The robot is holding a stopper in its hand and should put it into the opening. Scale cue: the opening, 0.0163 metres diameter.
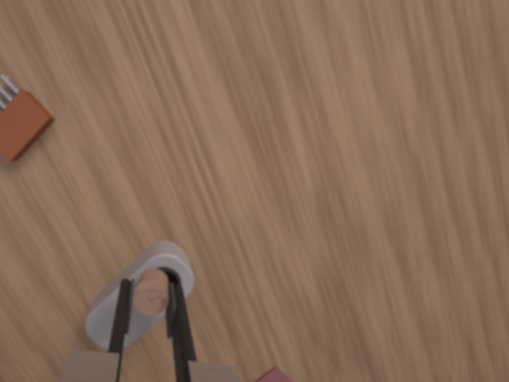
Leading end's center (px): (153, 282)
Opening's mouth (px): (163, 284)
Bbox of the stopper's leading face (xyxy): [139, 268, 168, 295]
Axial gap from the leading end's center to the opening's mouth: 0.20 cm
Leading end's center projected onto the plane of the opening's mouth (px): (153, 280)
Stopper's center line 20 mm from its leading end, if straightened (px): (153, 300)
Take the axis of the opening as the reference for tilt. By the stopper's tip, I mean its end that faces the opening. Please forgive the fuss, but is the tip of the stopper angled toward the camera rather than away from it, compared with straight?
No
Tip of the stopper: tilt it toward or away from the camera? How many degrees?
Toward, 5.5°
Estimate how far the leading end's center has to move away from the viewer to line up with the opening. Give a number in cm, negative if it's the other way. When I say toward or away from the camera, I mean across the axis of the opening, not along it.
0.22
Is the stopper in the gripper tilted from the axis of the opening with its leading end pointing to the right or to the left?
Right
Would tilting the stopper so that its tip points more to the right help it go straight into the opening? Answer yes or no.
no
